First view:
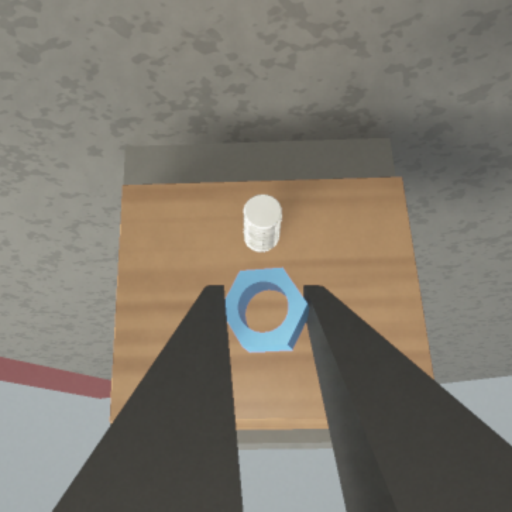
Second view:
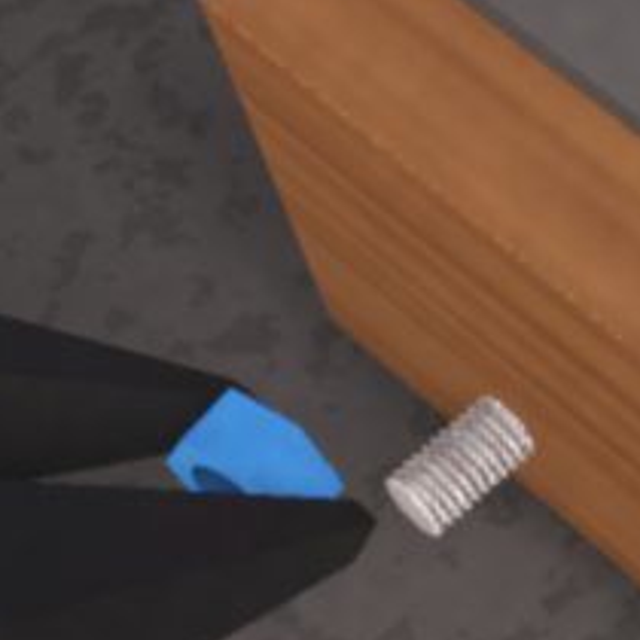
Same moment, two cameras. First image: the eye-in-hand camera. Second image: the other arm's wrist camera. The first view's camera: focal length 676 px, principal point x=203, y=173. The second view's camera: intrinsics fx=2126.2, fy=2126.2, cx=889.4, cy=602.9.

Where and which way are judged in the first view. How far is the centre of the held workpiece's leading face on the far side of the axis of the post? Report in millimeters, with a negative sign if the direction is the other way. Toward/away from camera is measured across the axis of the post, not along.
-24.0
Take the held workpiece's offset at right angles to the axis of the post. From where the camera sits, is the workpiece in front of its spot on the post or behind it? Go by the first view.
in front
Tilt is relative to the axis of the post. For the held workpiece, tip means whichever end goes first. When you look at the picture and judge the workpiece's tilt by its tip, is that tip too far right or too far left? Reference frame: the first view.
The tip is too far right.
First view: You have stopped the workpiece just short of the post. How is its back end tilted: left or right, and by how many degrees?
Left, 11°
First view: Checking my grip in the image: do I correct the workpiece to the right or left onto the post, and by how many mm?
Left, 2.8 mm
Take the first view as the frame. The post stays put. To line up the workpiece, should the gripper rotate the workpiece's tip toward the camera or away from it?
Rotate the tip 6° toward the camera.
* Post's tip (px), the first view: x=262, y=210
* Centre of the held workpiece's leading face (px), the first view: x=269, y=314
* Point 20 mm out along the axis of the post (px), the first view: x=265, y=164
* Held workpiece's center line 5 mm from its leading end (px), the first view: x=264, y=308
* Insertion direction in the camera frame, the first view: [0.05, 0.46, 0.89]
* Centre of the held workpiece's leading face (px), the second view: x=280, y=446
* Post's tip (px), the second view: x=410, y=508
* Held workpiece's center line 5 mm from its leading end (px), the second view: x=244, y=485
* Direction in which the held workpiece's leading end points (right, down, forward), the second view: [0.51, -0.73, 0.45]
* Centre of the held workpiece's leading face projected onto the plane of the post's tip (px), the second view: x=359, y=381
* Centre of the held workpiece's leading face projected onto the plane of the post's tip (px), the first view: x=267, y=327
